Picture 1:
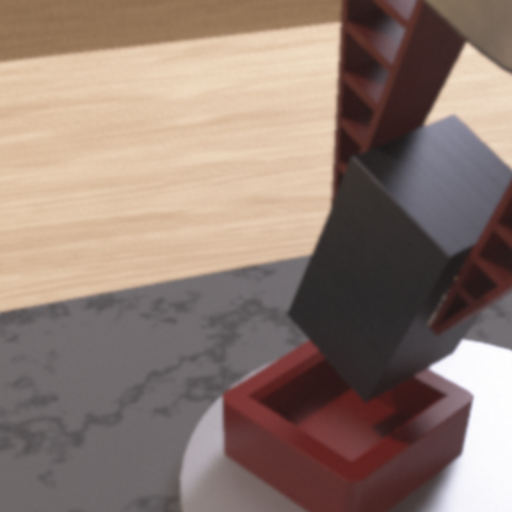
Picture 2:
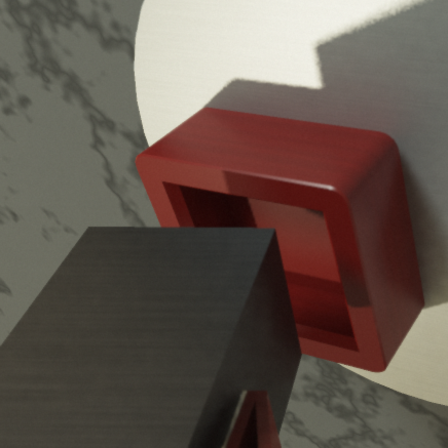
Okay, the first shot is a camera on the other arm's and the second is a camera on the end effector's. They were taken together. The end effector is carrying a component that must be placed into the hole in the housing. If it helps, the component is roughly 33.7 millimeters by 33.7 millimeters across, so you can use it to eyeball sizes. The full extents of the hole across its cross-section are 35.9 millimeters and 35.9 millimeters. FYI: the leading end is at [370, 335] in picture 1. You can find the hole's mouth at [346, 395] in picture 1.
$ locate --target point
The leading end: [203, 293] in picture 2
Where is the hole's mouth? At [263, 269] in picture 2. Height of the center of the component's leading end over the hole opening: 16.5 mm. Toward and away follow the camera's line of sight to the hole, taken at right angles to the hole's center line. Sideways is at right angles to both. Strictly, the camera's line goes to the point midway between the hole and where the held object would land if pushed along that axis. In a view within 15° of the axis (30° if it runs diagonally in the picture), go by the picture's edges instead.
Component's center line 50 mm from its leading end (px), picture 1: [443, 198]
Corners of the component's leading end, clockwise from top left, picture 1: [286, 315], [375, 271], [453, 355], [364, 404]
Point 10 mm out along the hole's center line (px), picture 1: [349, 367]
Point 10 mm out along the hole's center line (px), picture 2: [235, 300]
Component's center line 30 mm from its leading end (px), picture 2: [140, 425]
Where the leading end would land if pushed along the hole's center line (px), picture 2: [253, 241]
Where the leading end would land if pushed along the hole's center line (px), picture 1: [365, 383]
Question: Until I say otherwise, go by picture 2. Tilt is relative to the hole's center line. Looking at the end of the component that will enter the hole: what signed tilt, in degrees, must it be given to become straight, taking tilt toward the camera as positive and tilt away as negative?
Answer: 13.9°
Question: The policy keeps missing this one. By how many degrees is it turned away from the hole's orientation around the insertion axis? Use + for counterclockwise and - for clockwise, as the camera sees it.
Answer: -4.4°
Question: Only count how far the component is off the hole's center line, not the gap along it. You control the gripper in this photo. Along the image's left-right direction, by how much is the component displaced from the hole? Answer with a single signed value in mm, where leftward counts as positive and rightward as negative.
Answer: +5.6 mm
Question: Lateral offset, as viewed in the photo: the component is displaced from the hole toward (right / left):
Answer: Left
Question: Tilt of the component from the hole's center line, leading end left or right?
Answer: Left
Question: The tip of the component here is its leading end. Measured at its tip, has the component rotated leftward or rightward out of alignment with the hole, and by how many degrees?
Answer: Leftward, 14.6°
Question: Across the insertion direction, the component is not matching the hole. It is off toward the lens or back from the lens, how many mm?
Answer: Toward the lens, 5.6 mm.
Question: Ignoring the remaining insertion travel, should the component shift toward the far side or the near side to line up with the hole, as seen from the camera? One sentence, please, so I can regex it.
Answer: It should shift toward the far side.
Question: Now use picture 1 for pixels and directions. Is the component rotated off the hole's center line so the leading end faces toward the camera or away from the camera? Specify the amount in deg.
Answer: Away, 13.0 degrees
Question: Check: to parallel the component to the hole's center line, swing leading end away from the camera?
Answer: No
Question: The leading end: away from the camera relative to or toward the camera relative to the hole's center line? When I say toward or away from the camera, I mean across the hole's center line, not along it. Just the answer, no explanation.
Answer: Away
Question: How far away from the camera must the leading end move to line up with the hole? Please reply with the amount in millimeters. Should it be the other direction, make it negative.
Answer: -6.3
